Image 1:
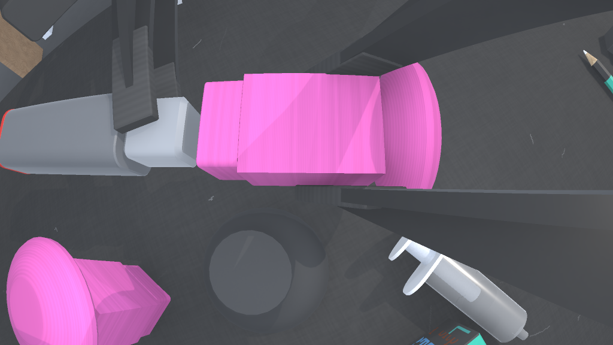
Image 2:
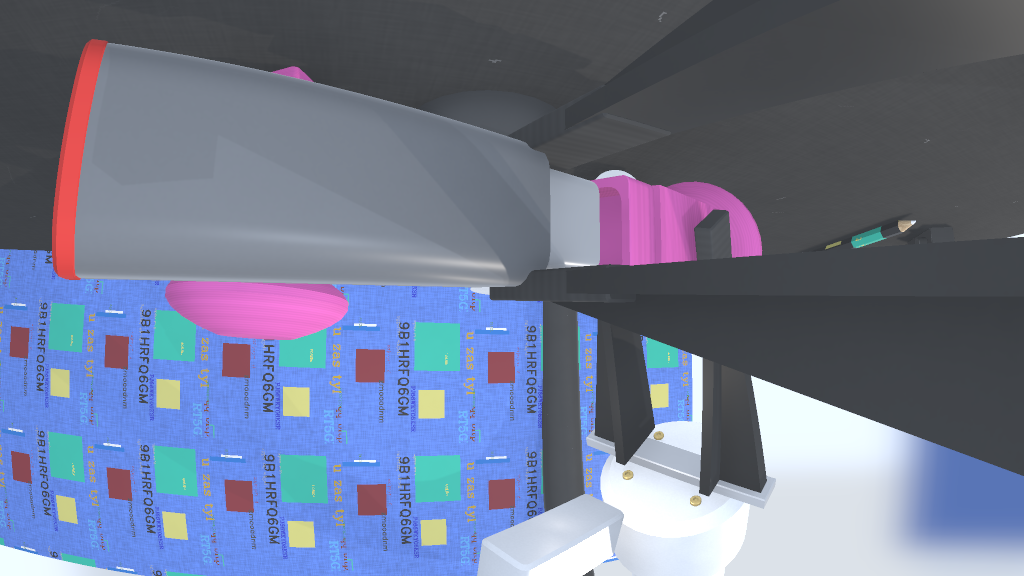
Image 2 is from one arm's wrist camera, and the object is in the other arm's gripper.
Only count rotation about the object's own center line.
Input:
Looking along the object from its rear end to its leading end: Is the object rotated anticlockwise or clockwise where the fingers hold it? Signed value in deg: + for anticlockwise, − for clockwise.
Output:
-9
